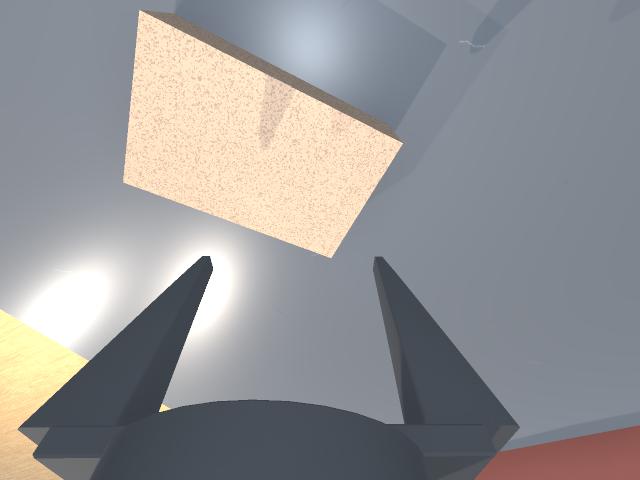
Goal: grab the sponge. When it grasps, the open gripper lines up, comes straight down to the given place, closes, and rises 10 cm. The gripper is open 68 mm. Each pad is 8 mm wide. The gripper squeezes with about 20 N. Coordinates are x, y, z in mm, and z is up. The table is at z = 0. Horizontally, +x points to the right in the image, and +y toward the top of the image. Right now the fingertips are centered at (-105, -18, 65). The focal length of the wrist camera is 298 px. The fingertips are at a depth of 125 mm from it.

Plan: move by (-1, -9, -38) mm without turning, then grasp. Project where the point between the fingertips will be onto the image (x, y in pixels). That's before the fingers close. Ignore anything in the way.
(296, 230)

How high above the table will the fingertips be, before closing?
27 mm

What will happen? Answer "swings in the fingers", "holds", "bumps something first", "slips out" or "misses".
slips out

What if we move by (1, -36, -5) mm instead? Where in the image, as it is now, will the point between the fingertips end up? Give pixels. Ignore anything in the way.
(299, 311)

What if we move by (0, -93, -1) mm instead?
(301, 381)

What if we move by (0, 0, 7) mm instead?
(291, 273)

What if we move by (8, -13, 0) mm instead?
(313, 284)
